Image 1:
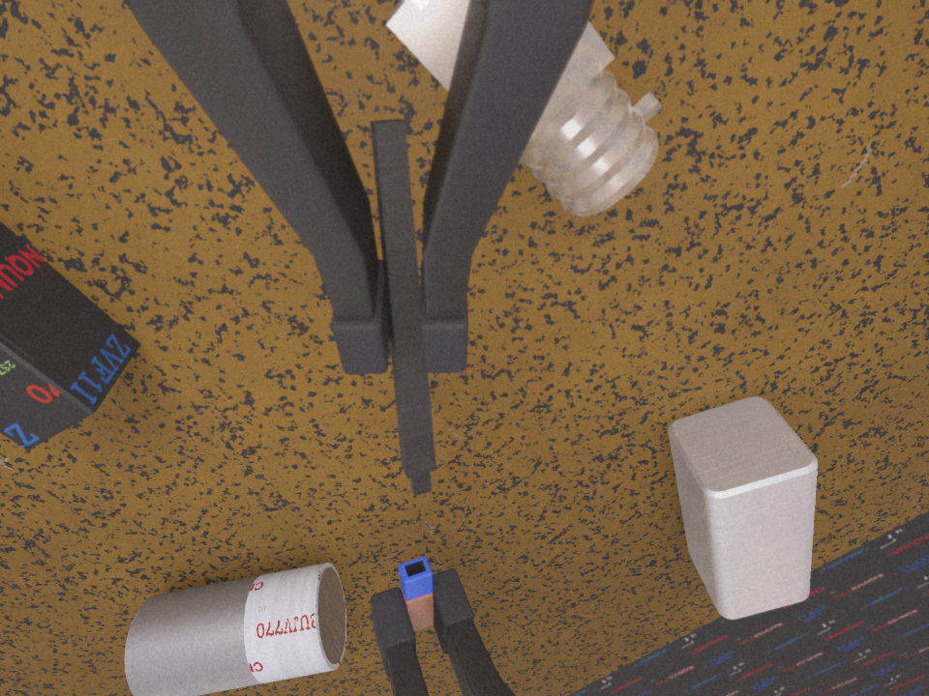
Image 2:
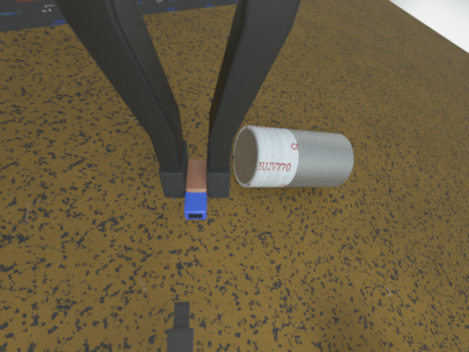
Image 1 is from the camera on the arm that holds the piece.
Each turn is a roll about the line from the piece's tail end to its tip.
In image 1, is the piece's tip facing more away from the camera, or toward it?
Away

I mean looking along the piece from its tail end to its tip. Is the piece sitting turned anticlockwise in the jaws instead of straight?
Yes

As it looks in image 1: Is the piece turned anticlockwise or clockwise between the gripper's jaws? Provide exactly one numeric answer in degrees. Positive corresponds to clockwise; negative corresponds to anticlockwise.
-19

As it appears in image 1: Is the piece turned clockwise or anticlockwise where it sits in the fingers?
Anticlockwise

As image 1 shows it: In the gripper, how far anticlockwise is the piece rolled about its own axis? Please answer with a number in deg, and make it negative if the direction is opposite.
19
